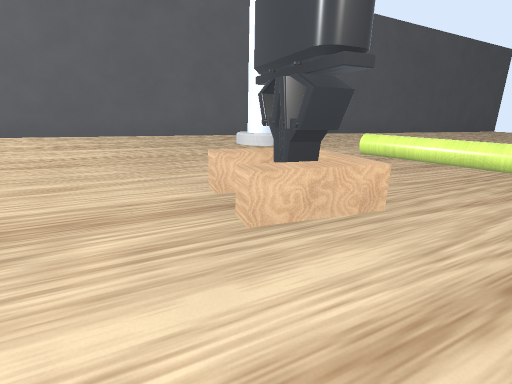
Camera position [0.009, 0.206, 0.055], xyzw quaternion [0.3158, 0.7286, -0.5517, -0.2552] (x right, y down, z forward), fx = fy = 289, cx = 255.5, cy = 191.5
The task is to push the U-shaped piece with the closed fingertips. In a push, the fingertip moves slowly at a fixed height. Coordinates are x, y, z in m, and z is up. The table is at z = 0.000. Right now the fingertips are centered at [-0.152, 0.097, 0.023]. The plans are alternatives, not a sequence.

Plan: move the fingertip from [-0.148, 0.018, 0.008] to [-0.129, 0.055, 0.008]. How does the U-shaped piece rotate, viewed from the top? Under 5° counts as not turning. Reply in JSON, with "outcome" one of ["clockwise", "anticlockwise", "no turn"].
{"outcome": "anticlockwise"}

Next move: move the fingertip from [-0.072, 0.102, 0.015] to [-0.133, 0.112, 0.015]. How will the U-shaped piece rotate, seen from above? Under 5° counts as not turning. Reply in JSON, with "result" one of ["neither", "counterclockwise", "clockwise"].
{"result": "counterclockwise"}

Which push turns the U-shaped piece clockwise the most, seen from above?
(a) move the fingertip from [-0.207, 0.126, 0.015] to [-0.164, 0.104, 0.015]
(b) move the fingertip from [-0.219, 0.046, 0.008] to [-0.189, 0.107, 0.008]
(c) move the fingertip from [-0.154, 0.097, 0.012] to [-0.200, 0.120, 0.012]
(b)

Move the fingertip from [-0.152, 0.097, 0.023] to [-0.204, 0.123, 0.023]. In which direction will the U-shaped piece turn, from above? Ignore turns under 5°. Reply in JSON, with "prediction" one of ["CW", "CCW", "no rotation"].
{"prediction": "no rotation"}

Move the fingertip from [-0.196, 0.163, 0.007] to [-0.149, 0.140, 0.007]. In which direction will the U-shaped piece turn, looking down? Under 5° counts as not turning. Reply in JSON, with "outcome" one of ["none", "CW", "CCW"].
{"outcome": "CW"}

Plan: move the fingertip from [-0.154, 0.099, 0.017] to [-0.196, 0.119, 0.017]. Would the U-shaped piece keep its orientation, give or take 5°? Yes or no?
Yes

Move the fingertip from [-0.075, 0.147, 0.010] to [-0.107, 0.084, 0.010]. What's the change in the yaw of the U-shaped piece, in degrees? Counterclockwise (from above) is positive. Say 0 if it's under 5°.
-34

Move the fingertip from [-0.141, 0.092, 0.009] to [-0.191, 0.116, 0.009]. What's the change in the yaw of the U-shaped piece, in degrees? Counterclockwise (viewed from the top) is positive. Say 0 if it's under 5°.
0

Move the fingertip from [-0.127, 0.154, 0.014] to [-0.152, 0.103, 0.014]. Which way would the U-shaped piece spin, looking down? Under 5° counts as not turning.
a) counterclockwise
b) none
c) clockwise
b
